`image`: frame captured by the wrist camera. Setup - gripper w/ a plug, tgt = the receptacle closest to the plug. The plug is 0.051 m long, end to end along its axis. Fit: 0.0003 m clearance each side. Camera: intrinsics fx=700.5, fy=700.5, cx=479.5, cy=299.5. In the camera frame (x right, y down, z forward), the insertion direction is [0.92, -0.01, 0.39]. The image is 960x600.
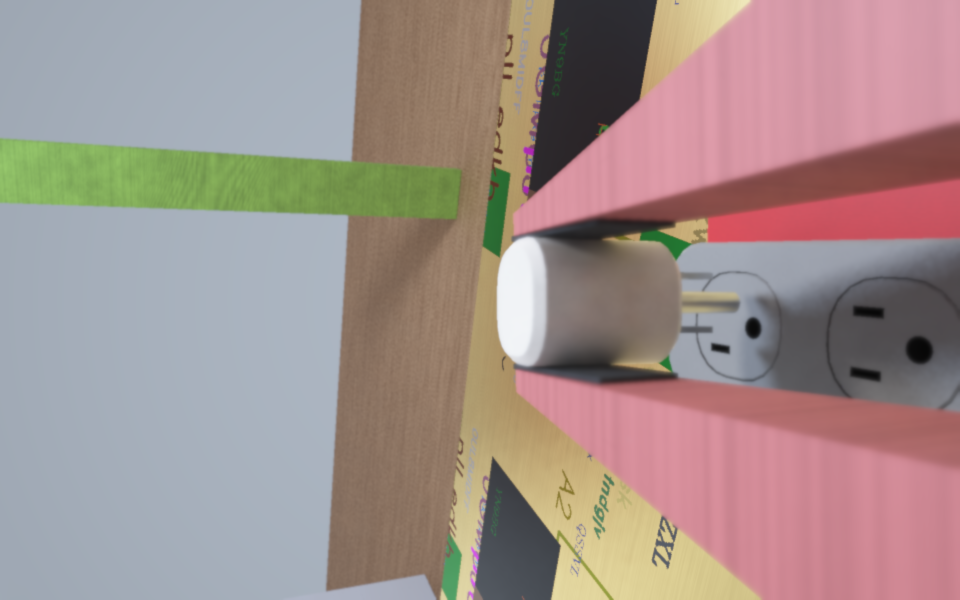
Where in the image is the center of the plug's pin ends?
(719, 302)

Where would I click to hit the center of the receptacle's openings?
(735, 325)

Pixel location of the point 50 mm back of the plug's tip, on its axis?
(516, 301)

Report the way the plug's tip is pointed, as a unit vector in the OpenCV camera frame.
[0.96, 0.01, 0.28]

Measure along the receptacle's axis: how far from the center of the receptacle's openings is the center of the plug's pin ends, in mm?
12.4 mm

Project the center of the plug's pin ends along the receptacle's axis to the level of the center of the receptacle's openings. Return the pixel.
(759, 302)

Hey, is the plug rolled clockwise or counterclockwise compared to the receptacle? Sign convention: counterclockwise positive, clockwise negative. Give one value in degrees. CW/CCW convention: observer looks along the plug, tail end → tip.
4

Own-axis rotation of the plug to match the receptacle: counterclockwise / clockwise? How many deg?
clockwise, 4°

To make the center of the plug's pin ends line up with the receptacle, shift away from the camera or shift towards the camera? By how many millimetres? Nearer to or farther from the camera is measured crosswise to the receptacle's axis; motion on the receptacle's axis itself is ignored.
away, 8.2 mm

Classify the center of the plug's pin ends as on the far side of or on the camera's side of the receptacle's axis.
camera's side

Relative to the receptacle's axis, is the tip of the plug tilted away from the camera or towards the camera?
towards

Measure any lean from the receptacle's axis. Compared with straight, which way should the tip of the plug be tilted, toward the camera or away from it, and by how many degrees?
Away from the camera, 7°
